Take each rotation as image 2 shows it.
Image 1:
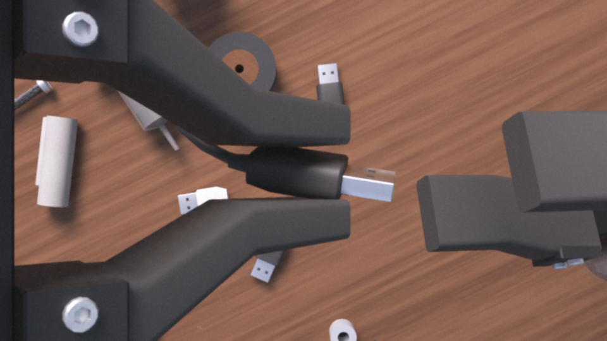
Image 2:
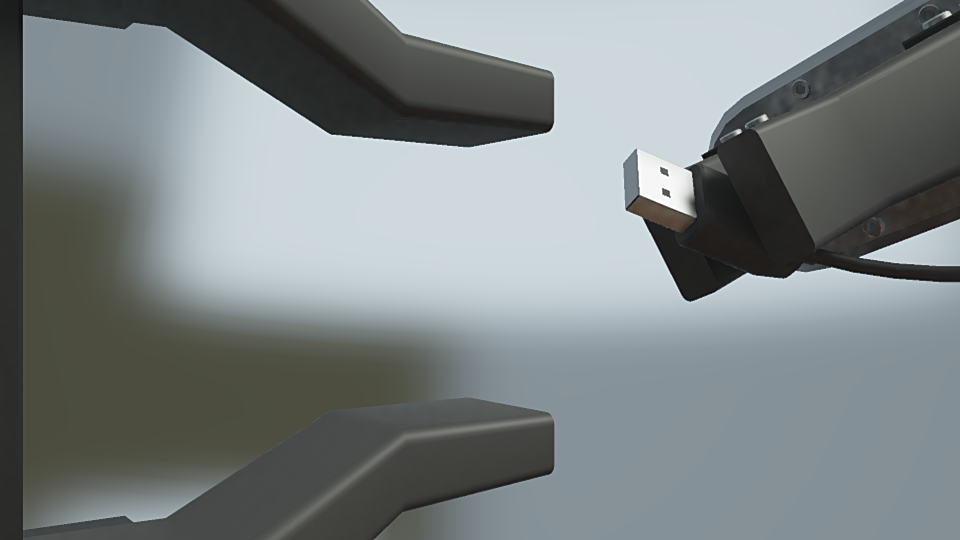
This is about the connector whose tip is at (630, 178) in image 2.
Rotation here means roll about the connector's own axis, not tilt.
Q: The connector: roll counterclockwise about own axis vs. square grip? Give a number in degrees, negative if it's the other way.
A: 13.6

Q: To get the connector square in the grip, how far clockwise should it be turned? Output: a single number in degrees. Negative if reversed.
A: 13.6
